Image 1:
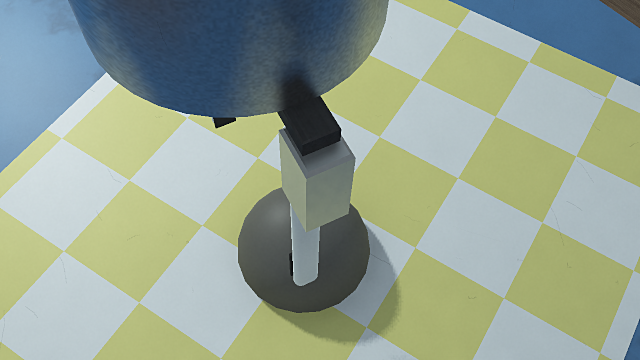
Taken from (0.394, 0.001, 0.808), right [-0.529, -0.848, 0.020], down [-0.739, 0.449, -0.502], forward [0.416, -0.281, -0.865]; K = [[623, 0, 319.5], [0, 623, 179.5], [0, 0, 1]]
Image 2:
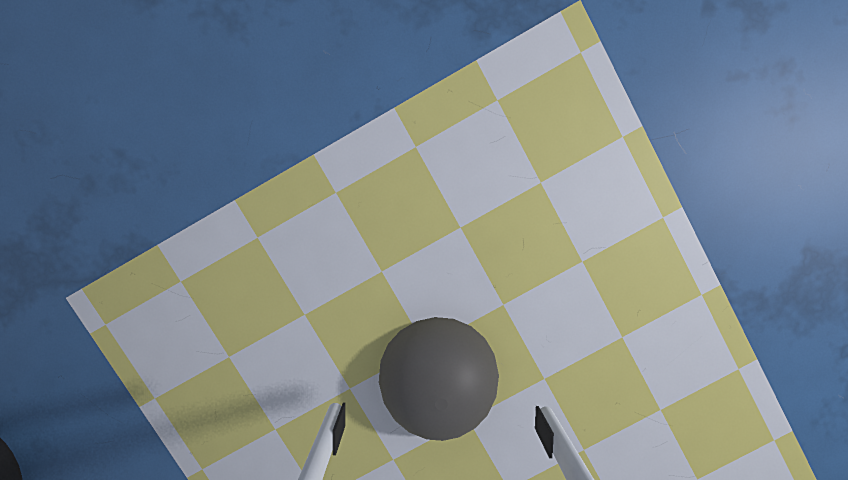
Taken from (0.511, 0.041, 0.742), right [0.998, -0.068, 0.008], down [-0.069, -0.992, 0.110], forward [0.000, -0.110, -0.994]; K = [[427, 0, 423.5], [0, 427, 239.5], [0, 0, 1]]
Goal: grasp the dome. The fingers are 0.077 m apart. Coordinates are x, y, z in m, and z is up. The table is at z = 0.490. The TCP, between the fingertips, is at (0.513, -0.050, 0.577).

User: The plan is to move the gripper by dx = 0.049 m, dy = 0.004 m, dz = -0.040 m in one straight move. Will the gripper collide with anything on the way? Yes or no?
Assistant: No

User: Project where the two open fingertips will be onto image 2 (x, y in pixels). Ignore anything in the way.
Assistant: (457, 357) and (612, 360)

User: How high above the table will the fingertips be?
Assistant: 0.047 m
